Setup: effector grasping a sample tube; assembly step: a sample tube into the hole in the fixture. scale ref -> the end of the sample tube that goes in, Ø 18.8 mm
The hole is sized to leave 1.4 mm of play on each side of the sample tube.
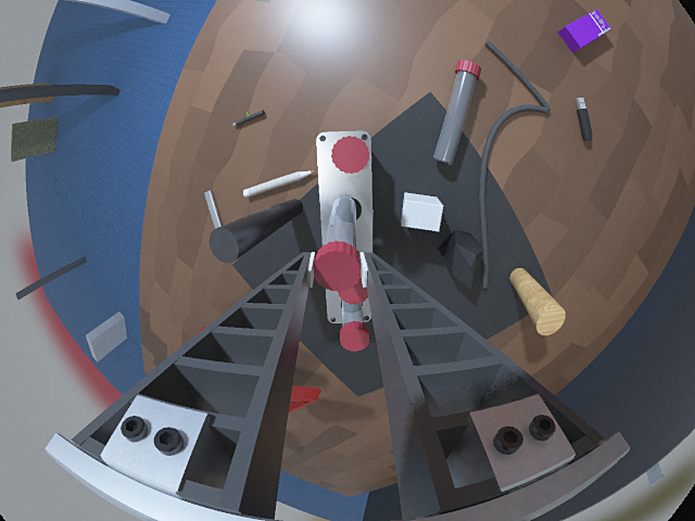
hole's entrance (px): (349, 210)
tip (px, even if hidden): (344, 206)
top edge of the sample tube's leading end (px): (344, 196)
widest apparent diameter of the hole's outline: 26 px
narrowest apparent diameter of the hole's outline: 25 px
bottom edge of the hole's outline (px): (348, 222)
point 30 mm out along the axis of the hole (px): (350, 218)
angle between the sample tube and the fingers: 8 deg
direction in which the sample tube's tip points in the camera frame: [0.06, -0.48, 0.88]

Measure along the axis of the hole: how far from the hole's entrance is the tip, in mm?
Unclear when looking along the axis: about 0 to 11 mm. A look from the side would settle it.
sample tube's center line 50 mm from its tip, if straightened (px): (346, 221)
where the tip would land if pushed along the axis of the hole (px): (344, 205)

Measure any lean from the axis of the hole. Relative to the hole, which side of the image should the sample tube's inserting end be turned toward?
Left

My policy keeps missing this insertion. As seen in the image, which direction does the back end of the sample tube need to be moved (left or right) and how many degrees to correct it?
Right, 4 degrees

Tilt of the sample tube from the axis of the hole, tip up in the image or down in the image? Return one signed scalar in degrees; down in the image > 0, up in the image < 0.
-8

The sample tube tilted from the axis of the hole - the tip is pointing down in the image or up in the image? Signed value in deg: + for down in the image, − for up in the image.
-8

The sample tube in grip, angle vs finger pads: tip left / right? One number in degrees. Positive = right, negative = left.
4

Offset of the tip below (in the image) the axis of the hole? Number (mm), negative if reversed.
-3

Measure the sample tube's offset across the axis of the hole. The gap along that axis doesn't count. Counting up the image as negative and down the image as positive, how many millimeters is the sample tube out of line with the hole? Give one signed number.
-3 mm

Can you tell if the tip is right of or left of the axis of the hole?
left

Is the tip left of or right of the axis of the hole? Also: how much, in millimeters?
left, 4 mm
